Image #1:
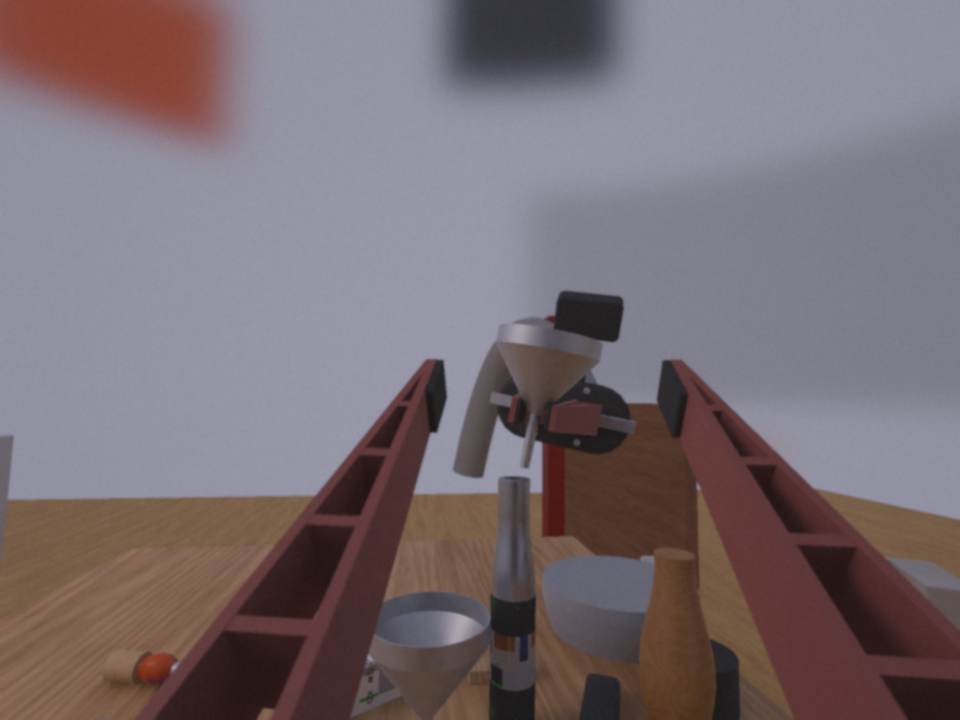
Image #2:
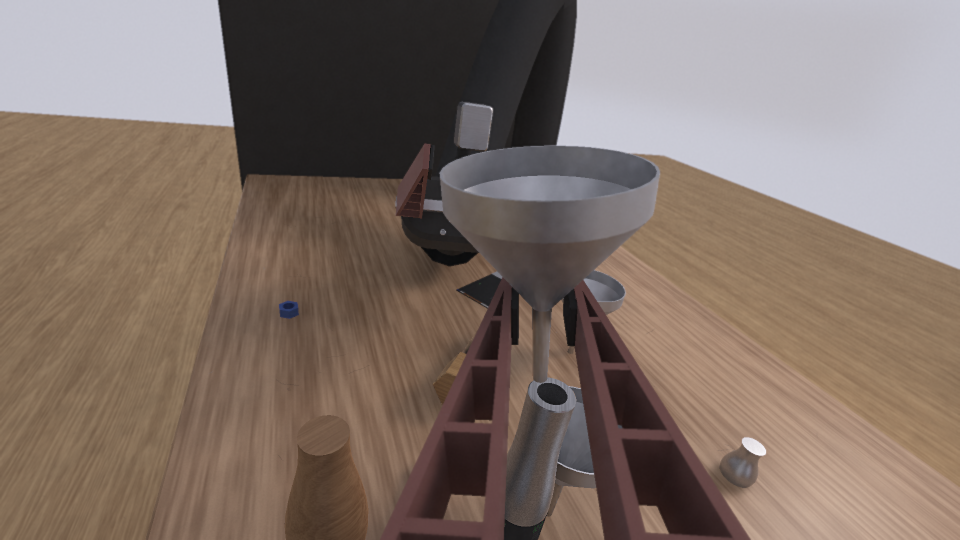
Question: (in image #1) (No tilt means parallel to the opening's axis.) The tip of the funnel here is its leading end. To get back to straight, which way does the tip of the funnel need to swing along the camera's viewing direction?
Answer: Toward the camera

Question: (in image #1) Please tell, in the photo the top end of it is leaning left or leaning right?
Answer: right

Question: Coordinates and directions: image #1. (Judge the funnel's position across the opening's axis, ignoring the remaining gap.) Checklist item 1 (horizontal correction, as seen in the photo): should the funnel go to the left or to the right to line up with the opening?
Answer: Left

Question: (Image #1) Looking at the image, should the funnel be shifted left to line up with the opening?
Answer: Yes

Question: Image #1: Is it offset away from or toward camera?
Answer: Toward

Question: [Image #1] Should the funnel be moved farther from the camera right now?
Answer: Yes

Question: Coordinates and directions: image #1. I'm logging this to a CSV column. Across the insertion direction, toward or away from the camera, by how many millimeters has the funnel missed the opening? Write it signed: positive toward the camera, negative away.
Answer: 1.3
